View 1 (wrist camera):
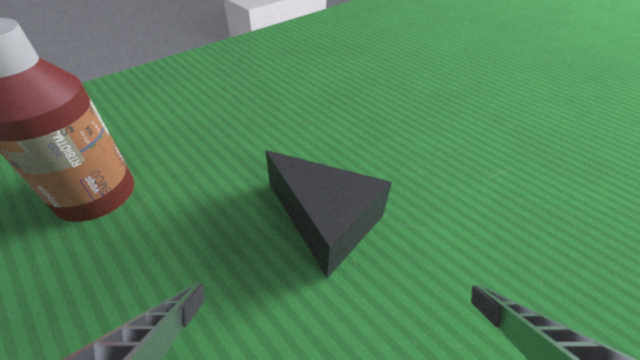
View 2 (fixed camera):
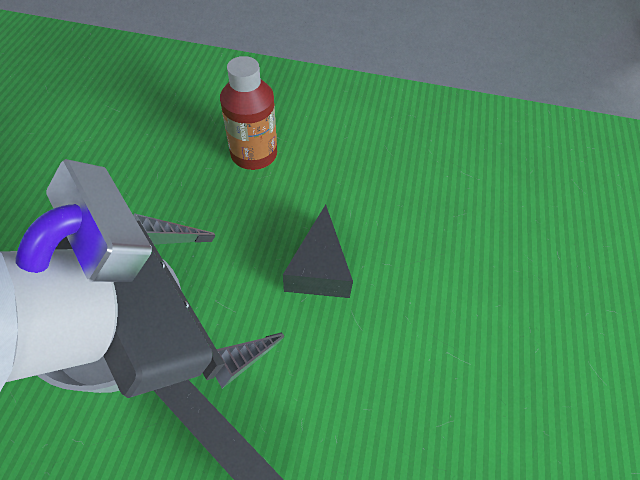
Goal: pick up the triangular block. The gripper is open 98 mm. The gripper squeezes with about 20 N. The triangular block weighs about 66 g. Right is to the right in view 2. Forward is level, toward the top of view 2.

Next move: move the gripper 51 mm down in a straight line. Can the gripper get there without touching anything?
No
